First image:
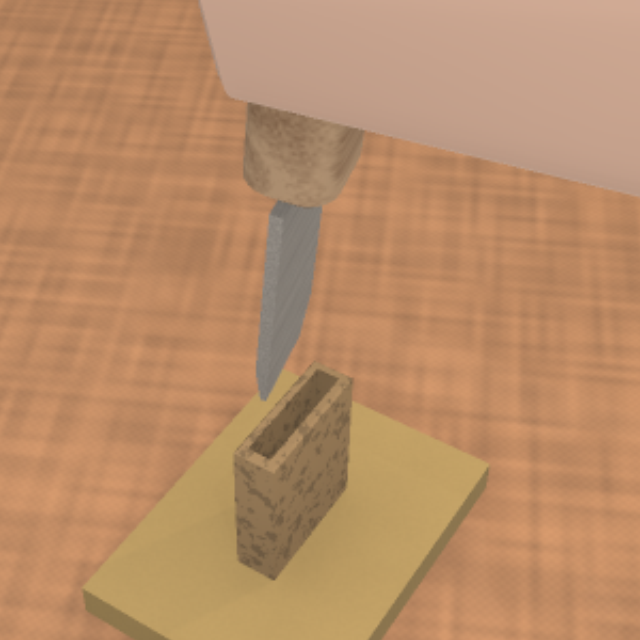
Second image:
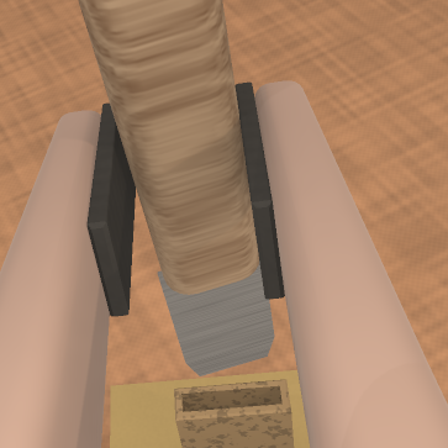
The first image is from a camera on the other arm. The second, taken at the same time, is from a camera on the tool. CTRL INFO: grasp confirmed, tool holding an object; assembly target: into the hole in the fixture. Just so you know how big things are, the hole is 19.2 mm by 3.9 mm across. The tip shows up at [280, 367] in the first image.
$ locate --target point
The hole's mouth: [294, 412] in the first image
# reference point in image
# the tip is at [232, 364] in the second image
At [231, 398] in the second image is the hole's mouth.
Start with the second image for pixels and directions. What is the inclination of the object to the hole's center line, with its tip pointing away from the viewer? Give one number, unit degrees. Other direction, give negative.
5.8
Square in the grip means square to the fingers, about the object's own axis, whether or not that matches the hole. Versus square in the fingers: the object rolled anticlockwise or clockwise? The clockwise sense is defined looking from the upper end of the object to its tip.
anticlockwise
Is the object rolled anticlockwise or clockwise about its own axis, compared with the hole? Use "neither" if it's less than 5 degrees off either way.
anticlockwise
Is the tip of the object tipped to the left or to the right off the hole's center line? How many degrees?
right, 2.0 degrees
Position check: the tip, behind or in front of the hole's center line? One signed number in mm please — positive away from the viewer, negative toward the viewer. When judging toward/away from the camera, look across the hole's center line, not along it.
3.3
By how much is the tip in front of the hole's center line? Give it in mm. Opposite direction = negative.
-3.3
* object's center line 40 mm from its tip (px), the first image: [303, 158]
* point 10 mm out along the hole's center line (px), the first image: [295, 365]
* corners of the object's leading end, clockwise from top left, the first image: [293, 334], [299, 336], [266, 401], [260, 399]
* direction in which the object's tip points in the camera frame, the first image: [-0.04, 0.64, 0.77]
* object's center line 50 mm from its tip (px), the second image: [199, 218]
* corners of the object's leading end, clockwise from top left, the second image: [198, 372], [265, 352], [267, 356], [199, 376]
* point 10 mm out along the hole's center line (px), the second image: [226, 371]
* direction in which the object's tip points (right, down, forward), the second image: [0.21, 0.63, 0.75]
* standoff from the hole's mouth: 6.9 mm
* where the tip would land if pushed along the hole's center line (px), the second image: [235, 383]
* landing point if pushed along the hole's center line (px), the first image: [280, 399]
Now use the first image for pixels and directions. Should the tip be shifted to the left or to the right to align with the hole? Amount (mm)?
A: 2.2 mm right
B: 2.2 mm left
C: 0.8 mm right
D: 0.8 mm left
A
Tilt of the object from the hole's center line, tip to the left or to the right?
left
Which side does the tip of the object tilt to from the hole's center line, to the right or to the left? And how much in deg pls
left, 4.0 degrees
